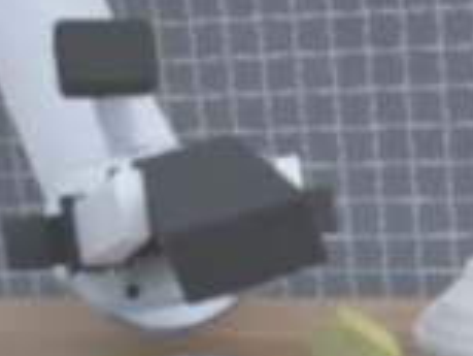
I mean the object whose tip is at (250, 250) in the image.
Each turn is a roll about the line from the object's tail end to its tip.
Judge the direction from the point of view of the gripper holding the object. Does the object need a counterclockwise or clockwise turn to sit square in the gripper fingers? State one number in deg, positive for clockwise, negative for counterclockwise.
-11

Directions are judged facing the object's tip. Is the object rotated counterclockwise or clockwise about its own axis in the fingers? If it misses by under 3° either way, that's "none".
Counterclockwise

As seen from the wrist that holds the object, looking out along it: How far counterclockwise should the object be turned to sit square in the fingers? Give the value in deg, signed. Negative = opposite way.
11

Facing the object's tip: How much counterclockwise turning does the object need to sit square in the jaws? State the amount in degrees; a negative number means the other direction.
-11
